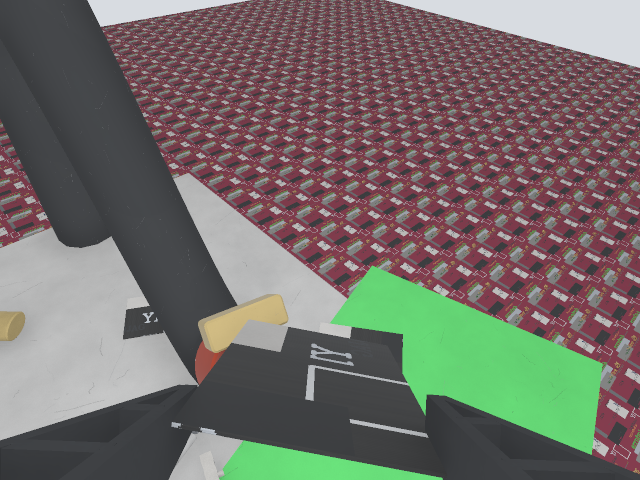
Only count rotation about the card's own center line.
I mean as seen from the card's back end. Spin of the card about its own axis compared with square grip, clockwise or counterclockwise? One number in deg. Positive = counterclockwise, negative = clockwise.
-8.4
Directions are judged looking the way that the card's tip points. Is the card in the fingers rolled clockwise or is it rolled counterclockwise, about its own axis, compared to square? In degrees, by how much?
Clockwise, 8.4 degrees
